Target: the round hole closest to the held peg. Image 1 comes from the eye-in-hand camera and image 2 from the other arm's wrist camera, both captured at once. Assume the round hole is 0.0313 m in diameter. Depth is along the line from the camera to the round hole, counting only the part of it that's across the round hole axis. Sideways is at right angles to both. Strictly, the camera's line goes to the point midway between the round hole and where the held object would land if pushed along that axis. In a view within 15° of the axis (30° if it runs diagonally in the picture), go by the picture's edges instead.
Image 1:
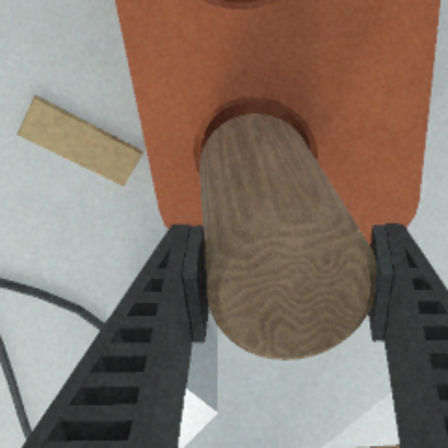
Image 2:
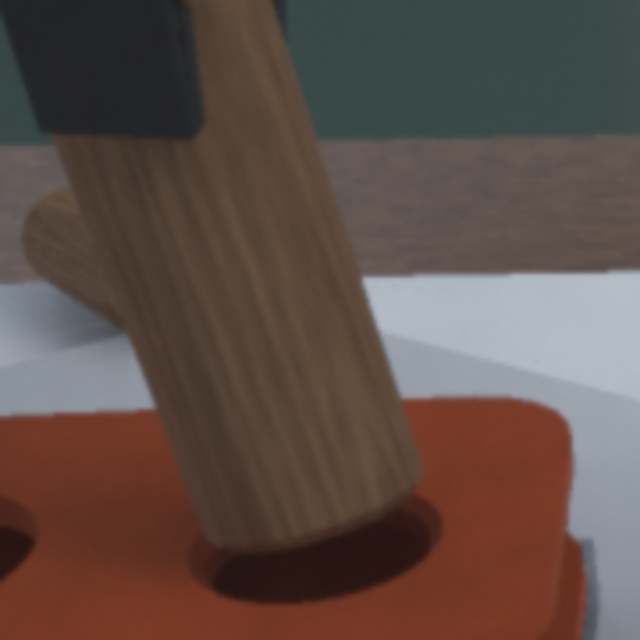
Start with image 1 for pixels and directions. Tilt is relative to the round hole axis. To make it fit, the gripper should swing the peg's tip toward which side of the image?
Right
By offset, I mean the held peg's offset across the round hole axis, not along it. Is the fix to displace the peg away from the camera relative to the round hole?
No
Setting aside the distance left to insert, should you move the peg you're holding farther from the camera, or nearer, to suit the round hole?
Nearer
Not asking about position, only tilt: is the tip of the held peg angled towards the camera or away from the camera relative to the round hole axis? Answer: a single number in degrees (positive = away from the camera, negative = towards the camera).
+12
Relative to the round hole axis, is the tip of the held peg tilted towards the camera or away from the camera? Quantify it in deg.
12° away
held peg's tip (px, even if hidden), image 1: (255, 167)
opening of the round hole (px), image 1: (255, 156)
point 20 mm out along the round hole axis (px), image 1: (253, 193)
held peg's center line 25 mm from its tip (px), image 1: (265, 198)
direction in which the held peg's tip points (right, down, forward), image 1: [-0.17, -0.46, 0.87]
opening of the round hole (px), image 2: (317, 539)
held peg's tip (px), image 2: (320, 512)
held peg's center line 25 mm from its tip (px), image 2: (261, 345)
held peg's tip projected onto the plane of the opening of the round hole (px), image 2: (325, 539)
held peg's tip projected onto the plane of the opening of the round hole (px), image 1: (255, 160)
